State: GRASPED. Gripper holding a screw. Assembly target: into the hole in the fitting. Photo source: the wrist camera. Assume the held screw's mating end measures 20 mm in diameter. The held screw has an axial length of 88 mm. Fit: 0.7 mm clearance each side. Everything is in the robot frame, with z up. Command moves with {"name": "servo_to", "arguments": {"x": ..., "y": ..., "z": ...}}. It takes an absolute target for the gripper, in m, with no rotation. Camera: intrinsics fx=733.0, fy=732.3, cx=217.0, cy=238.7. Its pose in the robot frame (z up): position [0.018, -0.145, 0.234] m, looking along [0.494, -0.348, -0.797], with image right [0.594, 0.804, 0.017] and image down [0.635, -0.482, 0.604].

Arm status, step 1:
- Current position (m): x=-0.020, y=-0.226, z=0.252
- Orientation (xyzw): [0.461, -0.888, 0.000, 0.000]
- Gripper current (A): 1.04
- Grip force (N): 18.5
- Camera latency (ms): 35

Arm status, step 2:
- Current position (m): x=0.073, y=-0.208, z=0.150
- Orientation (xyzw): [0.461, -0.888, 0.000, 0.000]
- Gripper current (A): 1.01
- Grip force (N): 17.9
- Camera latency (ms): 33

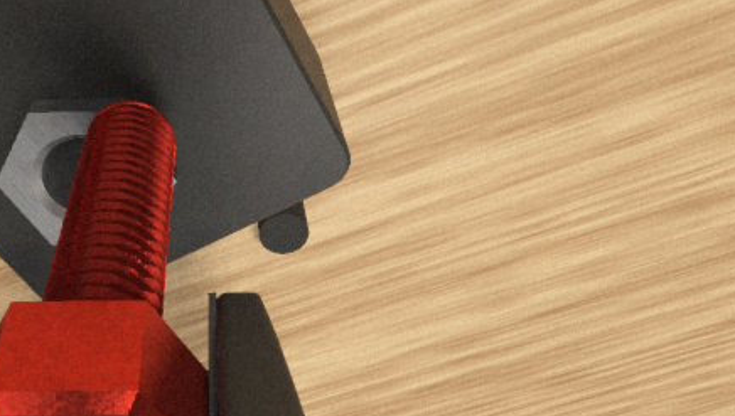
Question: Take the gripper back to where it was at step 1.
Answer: {"name": "servo_to", "arguments": {"x": -0.020, "y": -0.226, "z": 0.252}}
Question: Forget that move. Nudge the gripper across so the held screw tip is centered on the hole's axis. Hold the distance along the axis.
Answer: {"name": "servo_to", "arguments": {"x": 0.076, "y": -0.225, "z": 0.150}}
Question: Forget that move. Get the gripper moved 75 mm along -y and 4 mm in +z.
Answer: {"name": "servo_to", "arguments": {"x": 0.073, "y": -0.283, "z": 0.154}}
